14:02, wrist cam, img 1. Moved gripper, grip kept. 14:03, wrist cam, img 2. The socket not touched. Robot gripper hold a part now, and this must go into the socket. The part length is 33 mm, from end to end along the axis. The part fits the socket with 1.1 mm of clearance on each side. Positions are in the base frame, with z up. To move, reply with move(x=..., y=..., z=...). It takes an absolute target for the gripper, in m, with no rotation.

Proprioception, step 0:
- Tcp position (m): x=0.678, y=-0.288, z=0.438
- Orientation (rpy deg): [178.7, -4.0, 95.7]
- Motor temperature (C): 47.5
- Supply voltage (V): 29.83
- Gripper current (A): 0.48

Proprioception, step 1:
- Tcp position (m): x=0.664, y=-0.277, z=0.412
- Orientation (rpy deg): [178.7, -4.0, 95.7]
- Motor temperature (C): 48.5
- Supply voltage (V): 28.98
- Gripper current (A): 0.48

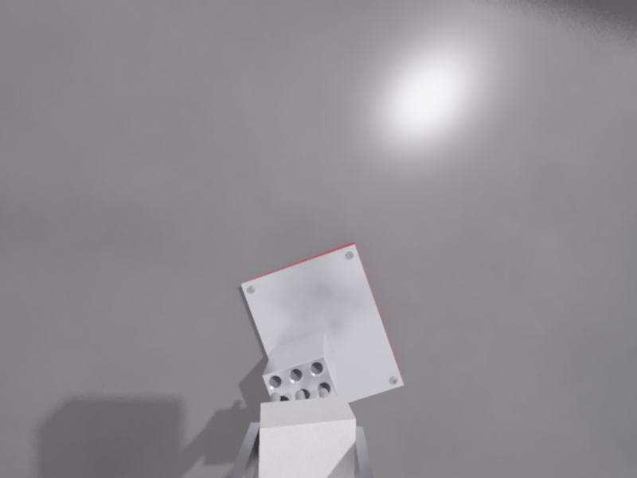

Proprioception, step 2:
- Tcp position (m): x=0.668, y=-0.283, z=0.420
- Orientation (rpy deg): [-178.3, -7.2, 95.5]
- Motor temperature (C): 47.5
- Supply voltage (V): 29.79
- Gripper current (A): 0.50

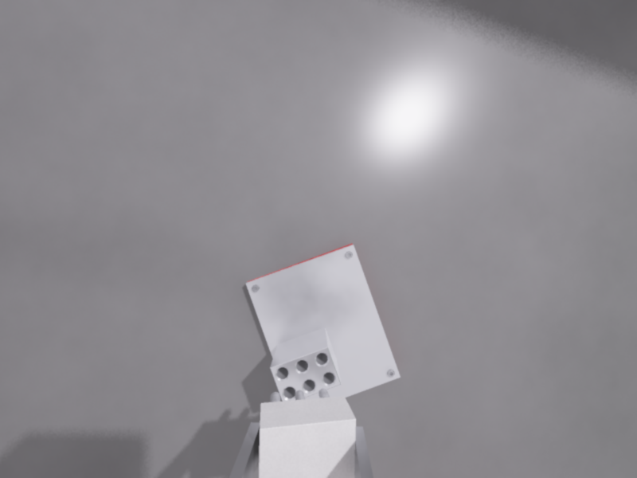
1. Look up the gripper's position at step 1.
x=0.664, y=-0.277, z=0.412
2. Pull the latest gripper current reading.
0.50 A
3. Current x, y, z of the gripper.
x=0.668, y=-0.283, z=0.420
